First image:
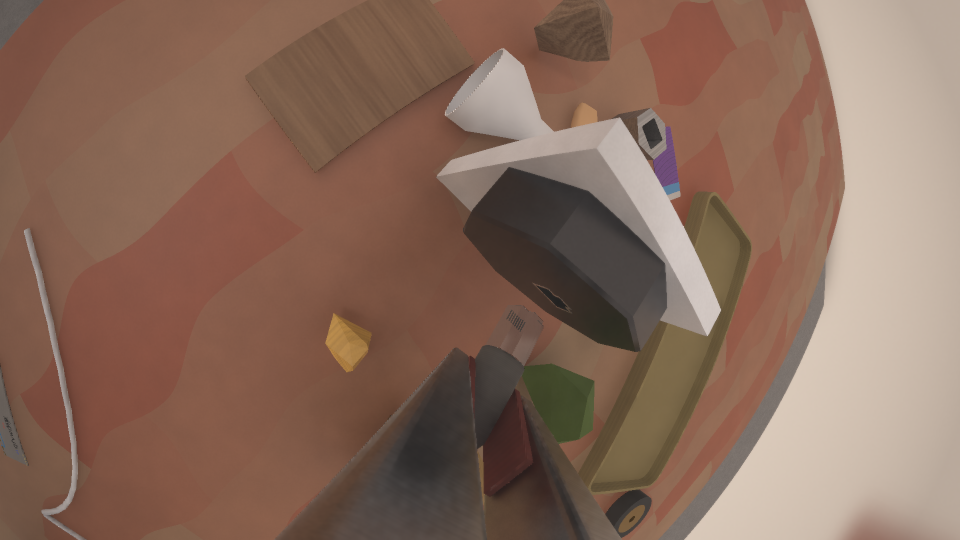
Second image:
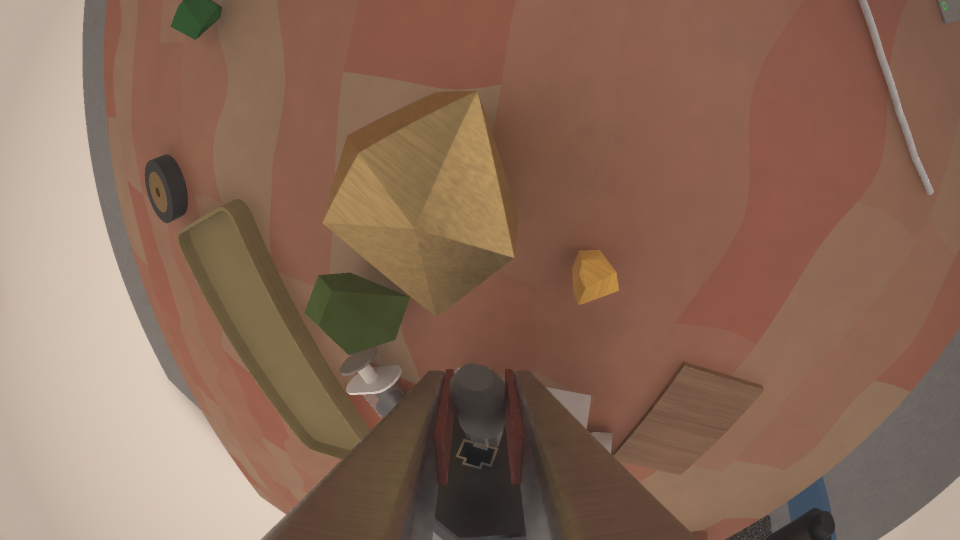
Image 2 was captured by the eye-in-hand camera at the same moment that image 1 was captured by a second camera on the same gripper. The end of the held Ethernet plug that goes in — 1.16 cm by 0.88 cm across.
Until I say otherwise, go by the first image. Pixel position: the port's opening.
(552, 298)
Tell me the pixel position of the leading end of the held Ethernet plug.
(526, 315)
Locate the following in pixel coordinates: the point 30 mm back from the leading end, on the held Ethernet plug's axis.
(479, 401)
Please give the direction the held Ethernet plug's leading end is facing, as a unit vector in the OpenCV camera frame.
[0.48, -0.78, 0.41]
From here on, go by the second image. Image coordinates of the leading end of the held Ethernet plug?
(485, 434)
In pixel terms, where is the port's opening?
(477, 452)
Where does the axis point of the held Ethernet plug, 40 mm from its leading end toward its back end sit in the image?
(476, 387)
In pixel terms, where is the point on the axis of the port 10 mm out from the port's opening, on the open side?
(476, 438)
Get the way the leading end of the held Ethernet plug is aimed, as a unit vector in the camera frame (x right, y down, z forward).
[0.06, 0.69, 0.72]
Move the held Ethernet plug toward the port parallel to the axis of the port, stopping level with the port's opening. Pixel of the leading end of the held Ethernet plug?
(484, 448)
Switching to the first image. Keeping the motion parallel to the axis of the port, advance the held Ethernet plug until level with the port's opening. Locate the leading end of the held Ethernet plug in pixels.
(543, 292)
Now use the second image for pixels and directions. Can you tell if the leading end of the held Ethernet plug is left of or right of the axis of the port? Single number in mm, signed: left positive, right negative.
-2.9
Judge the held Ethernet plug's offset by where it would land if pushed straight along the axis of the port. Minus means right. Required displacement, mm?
2.9 mm
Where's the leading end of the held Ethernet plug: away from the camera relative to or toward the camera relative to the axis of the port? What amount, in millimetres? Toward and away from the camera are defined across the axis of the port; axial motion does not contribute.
Away, 2.1 mm
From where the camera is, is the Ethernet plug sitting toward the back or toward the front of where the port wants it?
back
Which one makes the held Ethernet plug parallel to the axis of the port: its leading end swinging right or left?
Left
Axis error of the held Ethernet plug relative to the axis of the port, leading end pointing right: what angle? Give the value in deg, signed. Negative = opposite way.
4
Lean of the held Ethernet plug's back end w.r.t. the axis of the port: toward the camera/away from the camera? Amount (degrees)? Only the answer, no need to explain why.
Toward, 16 degrees
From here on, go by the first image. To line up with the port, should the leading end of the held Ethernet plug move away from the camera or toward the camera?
Toward
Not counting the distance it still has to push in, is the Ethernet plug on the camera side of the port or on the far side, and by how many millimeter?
On the far side, 1.1 mm.
